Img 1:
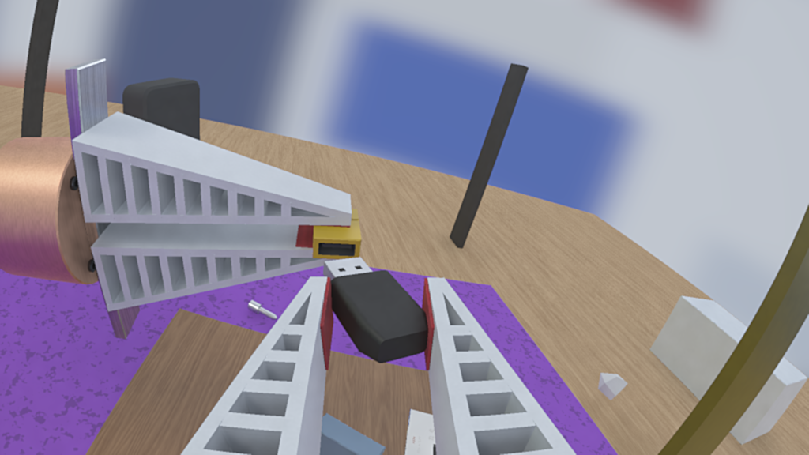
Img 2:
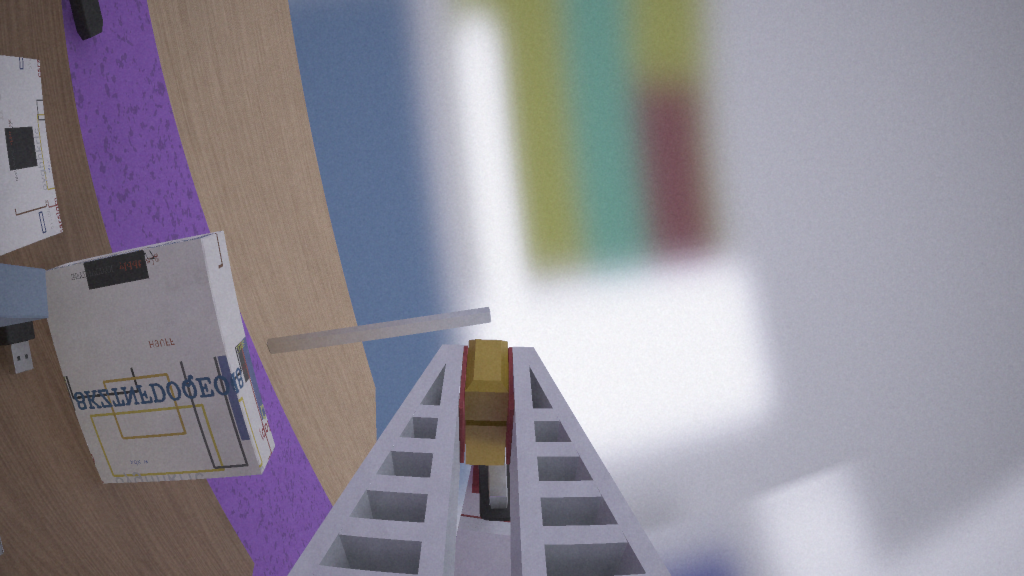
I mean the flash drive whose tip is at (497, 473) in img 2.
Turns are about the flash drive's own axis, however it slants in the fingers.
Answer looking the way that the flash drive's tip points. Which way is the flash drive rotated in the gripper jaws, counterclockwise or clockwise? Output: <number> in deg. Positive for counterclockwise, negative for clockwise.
-9

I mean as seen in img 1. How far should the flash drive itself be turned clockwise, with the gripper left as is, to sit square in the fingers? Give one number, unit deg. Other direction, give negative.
-9

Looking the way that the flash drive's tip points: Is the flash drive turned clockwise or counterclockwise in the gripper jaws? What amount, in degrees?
clockwise, 9°
